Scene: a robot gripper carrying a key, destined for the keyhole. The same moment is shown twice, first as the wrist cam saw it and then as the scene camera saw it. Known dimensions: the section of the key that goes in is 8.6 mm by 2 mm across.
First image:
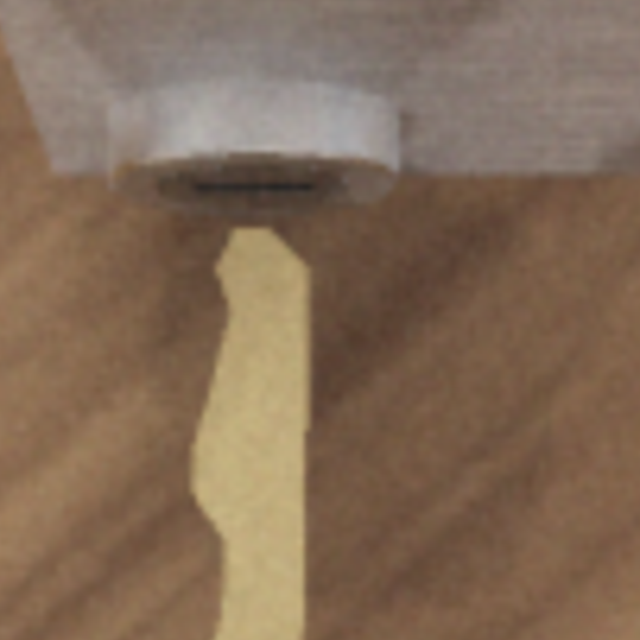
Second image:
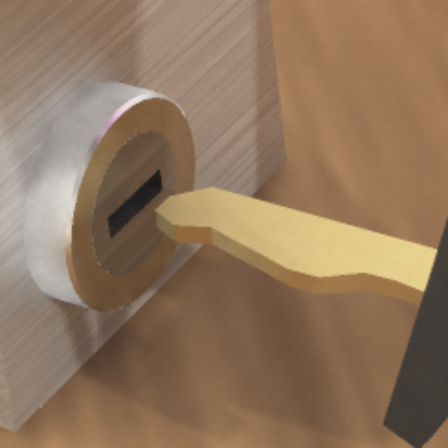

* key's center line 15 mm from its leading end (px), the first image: (248, 428)
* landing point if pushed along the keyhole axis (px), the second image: (135, 203)
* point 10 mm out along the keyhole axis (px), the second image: (222, 228)
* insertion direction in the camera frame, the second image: [-0.92, -0.23, 0.32]
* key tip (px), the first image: (251, 230)
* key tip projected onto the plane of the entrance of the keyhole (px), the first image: (252, 187)
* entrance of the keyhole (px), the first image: (252, 187)
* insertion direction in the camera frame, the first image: [0.01, -1.00, -0.02]
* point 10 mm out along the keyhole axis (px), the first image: (250, 319)
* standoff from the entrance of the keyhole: 3.3 mm
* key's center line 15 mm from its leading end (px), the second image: (296, 249)
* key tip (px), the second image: (163, 211)
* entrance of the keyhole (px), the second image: (135, 203)
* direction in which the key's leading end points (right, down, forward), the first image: [0.01, -1.00, -0.02]
